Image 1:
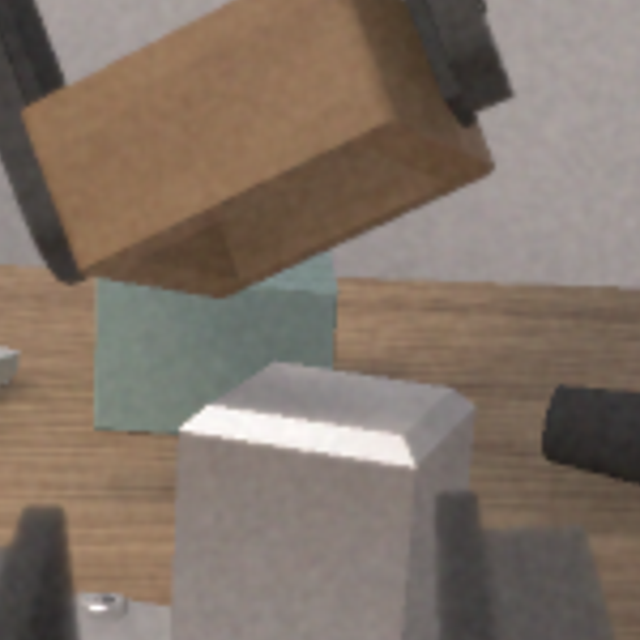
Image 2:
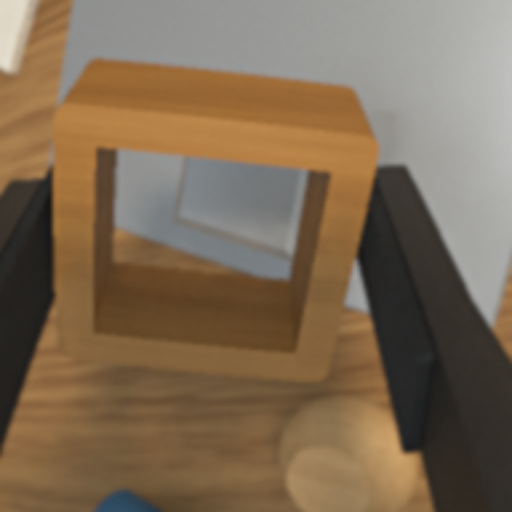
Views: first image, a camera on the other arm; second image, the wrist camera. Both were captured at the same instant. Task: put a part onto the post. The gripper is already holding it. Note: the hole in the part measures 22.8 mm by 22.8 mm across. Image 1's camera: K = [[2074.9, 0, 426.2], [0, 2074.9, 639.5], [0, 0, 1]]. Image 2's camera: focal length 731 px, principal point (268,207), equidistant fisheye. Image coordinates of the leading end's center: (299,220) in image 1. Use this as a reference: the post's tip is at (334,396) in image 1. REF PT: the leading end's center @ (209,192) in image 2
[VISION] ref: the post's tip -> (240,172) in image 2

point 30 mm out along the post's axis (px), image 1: (357,63)
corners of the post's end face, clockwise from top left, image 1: (208,405), (274,361), (452,388), (401,435)
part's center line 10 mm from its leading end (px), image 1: (260,118)
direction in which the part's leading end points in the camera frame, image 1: [0.35, 0.93, -0.03]
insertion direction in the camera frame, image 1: [-0.08, 0.92, 0.37]
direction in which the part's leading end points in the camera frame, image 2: [-0.03, -0.47, 0.88]
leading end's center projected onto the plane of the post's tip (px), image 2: (267,181)
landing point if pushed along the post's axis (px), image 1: (289,389)

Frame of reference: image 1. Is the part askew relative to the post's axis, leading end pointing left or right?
right

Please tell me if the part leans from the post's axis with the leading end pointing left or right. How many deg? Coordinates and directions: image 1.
24° right

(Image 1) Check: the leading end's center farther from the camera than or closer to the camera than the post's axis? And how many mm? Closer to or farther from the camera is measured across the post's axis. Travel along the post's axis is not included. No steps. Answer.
1.5 mm farther

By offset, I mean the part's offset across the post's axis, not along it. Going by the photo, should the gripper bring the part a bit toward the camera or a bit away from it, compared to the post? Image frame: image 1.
A bit toward the camera, 1.5 mm.

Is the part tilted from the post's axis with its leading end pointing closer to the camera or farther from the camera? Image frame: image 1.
closer

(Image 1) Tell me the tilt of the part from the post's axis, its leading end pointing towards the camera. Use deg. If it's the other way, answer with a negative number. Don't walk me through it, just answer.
25

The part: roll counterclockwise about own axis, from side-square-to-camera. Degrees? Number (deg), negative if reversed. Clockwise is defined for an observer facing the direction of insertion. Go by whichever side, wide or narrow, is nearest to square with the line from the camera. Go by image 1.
-18

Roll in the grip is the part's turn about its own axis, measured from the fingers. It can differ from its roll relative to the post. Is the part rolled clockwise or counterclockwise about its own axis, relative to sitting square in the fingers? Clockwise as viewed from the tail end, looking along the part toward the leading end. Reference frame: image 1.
clockwise

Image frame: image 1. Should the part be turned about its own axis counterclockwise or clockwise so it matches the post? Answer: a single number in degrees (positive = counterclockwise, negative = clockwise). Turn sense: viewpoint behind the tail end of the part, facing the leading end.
1
